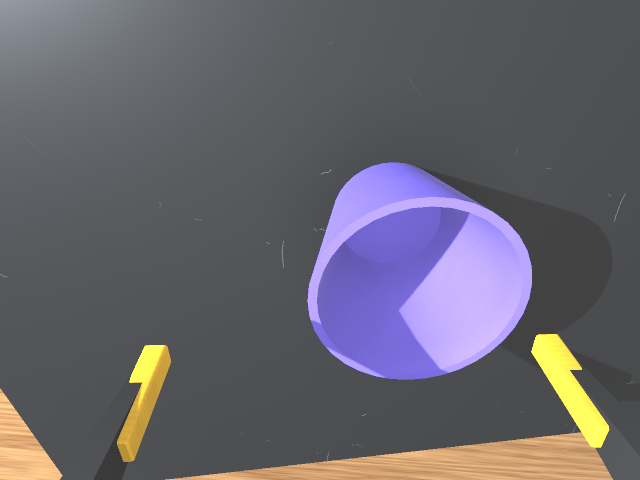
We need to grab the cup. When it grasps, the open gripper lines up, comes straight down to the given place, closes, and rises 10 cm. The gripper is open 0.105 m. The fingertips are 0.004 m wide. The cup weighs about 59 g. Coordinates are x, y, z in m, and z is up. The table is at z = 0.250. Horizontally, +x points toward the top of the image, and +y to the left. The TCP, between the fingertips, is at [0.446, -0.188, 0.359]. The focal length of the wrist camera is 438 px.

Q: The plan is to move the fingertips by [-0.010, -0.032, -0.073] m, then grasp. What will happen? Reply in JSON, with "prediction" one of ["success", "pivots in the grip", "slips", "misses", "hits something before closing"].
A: {"prediction": "success"}

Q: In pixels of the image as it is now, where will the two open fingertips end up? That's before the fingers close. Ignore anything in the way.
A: [291, 252] and [525, 246]

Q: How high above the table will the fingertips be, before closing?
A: 0.036 m

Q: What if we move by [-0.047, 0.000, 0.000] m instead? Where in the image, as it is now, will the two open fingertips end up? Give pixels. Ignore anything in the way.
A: [192, 456] and [500, 447]

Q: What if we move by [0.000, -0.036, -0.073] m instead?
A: [299, 232] and [539, 226]

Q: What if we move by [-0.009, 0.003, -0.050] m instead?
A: [200, 280] and [462, 273]

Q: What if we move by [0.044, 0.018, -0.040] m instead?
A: [125, 161] and [454, 153]

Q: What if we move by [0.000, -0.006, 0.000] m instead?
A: [191, 352] and [554, 342]

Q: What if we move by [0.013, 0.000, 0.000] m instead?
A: [161, 317] and [544, 306]

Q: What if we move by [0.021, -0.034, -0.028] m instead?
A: [290, 241] and [614, 233]

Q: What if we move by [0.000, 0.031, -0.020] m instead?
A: [92, 311] and [413, 302]
